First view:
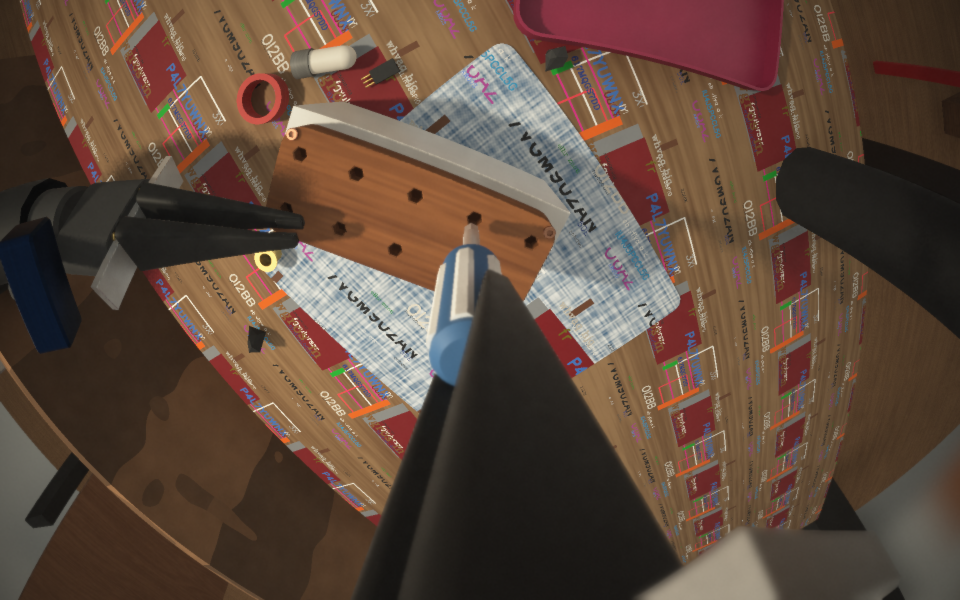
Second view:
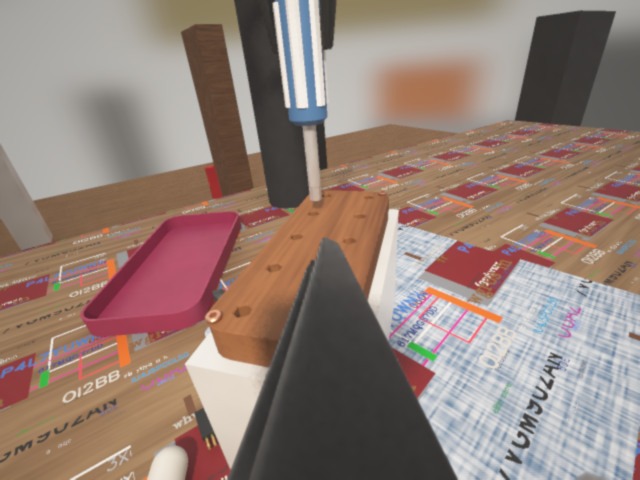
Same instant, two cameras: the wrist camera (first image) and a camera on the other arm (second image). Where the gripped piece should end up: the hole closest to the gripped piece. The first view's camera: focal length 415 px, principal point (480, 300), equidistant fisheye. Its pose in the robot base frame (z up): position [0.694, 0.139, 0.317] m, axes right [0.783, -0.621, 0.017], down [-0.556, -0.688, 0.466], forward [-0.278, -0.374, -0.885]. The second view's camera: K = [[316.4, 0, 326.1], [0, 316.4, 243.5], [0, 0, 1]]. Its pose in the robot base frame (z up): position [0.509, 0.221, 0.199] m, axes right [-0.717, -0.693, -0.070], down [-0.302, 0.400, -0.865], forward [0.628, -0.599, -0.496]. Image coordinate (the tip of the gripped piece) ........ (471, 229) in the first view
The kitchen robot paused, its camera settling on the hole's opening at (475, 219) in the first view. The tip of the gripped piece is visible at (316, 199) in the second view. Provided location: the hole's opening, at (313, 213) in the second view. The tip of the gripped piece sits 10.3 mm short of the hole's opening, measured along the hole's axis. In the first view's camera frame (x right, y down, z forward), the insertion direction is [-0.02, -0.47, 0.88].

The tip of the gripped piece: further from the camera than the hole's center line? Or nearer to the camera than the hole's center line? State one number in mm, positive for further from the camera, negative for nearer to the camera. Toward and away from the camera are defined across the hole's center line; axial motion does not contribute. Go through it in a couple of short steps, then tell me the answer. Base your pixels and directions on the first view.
The first view: tip at (471, 229), hole at (475, 219)
The second view: tip at (316, 199), hole at (313, 213)
Let g be the gap along the axis, d the offset away from the first view's camera, and s the offset to the right in the first view
s ≈ -1.8 mm
In the first view it looks 5.2 mm out along the axis: 0.29 g + 0.96 d + 0.01 s = 5.2
In the second view it looks 8.7 mm out along the axis: 0.91 g + 0.02 d + 0.41 s = 8.7
Solving: g = 10.3 mm, d = 2.3 mm
Final answer: 2.3

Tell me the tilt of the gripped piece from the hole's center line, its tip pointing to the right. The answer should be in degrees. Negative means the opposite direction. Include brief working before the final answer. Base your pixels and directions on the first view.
Tip at (471, 229)
50 mm back along its center line: (471, 270)
If it were straight, that would be at (471, 270)
The difference has a component of 0.0 px to the left
At about 2.6 px/mm, that's 0.0 / 2.6 = 0.0 mm
Its rear end leans asin(0.0 / 50) = 0° that way
Final answer: 0

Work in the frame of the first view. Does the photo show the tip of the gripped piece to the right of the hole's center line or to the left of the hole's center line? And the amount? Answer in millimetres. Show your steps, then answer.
Tip at (471, 229), hole at (475, 219)
Gap along the axis ≈ 10.3 mm
Pushed straight in, it lands at (471, 223)
Its miss has a component of 3.5 px to the left
Scale that way ≈ 1.93 px/mm
Offset = 3.5 / 1.93 = 1.8 mm
Final answer: Left, 1.8 mm
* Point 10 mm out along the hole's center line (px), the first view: (475, 225)
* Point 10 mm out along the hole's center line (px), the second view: (312, 199)
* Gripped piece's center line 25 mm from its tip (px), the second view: (312, 162)
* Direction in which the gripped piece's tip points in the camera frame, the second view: [0.07, 0.87, 0.50]
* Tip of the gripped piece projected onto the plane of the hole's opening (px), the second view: (317, 213)
